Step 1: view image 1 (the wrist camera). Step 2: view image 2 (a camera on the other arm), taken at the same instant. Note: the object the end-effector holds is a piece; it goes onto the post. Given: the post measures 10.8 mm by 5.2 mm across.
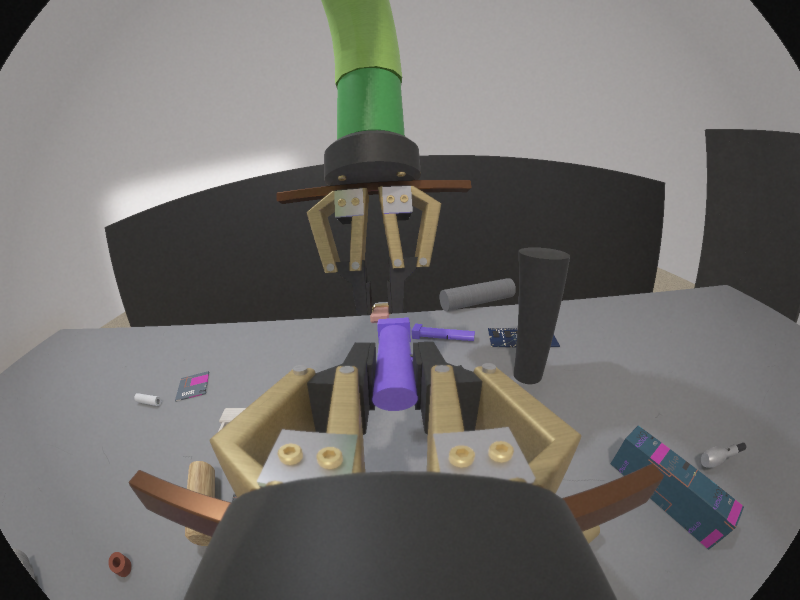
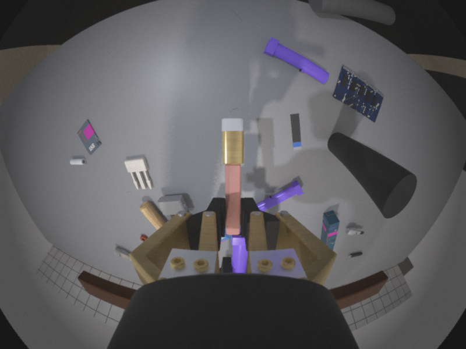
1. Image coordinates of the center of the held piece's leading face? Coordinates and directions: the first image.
[394, 328]
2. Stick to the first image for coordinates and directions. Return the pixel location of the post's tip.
[379, 318]
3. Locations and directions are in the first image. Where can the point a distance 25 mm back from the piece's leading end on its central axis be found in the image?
[394, 345]
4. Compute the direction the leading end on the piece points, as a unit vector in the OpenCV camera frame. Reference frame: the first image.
[-0.02, -0.25, 0.97]
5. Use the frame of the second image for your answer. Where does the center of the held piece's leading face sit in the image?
[242, 232]
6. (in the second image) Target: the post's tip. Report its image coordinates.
[232, 233]
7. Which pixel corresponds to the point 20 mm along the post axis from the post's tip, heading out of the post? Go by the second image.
[232, 253]
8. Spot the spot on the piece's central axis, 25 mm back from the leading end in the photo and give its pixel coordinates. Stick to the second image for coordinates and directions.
[240, 252]
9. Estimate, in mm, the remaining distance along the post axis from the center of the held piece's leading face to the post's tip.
3 mm
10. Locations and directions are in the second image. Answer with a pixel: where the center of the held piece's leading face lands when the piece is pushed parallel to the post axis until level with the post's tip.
[242, 230]
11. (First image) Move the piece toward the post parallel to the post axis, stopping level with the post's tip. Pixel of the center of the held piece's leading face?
[394, 327]
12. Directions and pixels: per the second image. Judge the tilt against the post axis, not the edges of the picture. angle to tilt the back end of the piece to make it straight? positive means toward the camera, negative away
+11.5°
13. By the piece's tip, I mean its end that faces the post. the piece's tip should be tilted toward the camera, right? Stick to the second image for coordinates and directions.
no
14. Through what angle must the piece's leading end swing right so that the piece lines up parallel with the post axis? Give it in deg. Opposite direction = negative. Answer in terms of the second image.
-2.3
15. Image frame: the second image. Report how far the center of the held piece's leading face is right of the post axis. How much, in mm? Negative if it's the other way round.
8
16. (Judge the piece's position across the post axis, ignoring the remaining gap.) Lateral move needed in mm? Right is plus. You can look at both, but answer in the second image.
-8 mm
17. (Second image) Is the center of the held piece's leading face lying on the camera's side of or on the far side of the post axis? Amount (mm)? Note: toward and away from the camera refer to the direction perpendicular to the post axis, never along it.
6 mm to the far side
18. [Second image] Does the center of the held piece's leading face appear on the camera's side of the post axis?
No
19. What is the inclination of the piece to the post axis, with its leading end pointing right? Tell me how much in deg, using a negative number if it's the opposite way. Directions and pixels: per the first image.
1.2
